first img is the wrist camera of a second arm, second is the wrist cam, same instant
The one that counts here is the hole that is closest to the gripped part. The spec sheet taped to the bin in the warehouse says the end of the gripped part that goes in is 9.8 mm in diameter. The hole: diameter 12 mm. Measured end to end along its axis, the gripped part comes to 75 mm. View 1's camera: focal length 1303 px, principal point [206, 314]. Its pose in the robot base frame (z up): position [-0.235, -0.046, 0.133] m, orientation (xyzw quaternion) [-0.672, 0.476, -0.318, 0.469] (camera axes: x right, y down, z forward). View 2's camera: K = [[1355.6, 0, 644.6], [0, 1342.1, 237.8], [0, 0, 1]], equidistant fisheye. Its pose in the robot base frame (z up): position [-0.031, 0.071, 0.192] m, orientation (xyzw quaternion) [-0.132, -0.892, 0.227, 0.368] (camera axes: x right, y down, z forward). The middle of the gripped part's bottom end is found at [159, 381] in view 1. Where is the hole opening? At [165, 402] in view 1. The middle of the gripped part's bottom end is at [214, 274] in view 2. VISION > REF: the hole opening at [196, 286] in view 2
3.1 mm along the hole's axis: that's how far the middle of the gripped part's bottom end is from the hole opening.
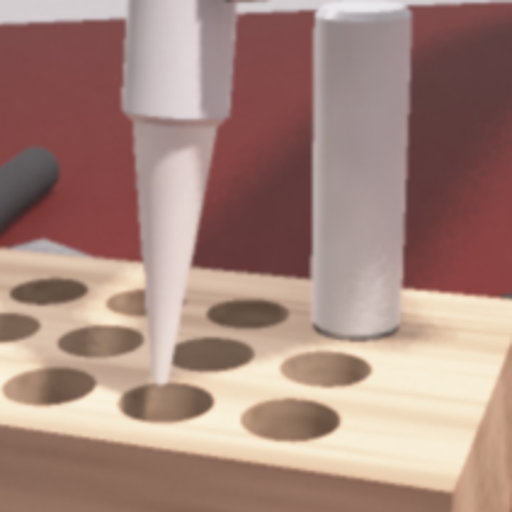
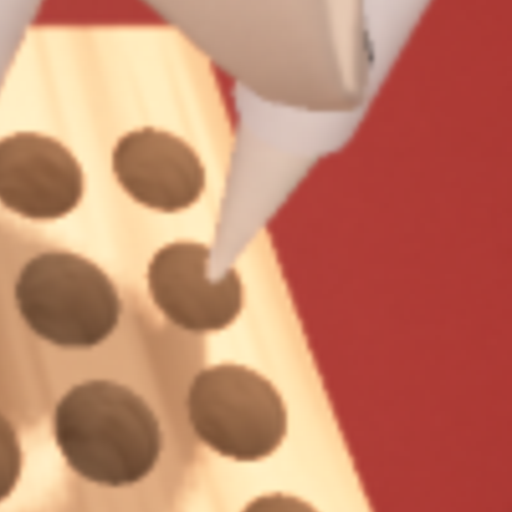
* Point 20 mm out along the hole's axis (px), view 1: [160, 246]
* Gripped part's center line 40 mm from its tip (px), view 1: [179, 45]
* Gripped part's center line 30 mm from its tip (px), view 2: [289, 117]
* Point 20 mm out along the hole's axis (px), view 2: [265, 194]
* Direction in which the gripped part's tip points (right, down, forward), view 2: [-0.48, 0.52, 0.70]
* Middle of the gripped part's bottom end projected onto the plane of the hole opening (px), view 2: [204, 287]
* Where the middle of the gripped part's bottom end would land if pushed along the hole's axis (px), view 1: [160, 405]
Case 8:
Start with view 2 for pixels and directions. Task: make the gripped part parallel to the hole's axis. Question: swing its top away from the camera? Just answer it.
Yes
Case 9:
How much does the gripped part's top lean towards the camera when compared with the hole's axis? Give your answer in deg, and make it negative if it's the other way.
4
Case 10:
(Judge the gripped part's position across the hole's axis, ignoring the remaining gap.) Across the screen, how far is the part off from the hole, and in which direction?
1 mm to the right
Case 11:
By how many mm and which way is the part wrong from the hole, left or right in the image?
1 mm right
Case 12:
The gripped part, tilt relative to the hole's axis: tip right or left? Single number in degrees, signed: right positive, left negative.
7
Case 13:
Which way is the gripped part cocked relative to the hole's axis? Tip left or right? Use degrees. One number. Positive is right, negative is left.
7
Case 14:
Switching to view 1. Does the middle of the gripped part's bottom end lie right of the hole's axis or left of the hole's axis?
Left
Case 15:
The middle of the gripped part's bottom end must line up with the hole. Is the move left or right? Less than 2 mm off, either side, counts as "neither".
neither
